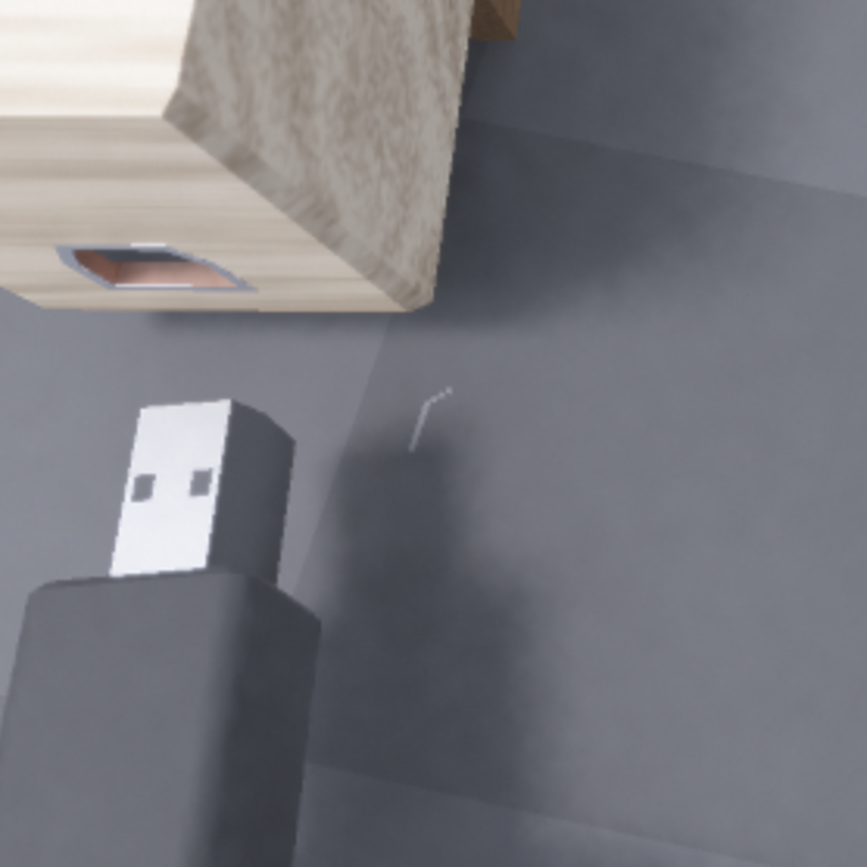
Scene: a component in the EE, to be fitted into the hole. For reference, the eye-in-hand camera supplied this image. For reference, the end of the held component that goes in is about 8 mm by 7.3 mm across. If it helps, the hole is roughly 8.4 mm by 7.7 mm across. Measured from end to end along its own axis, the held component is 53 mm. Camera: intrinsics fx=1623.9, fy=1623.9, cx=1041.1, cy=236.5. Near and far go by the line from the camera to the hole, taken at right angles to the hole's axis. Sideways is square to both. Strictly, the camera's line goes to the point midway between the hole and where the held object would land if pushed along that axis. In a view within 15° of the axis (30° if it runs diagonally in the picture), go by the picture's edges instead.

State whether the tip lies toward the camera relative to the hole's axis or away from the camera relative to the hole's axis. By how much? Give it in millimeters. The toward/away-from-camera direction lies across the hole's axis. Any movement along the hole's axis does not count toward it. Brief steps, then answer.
Tip at (212, 422), hole at (148, 268)
Gap along the axis ≈ 9.5 mm
Pushed straight in, it lands at (237, 284)
Its miss has a component of 4.0 px away from the camera
Scale that way ≈ 4.06 px/mm
Offset = 4.0 / 4.06 = 1.0 mm
Answer: away, 1.0 mm

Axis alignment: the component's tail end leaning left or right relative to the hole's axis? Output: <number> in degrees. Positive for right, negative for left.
1

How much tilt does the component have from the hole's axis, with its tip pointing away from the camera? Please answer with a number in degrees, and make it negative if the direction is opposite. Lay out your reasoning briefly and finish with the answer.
If it were straight, the component would be seen about 79° from end-on
It's seen about 68° from end-on
Its tail end leans 79 - 68 = 11° toward the camera, so its tip points away from the camera
Answer: 11
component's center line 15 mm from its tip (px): (175, 649)
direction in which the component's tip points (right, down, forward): [-0.09, -0.87, 0.48]
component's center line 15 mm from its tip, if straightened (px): (170, 656)
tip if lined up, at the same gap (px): (120, 409)
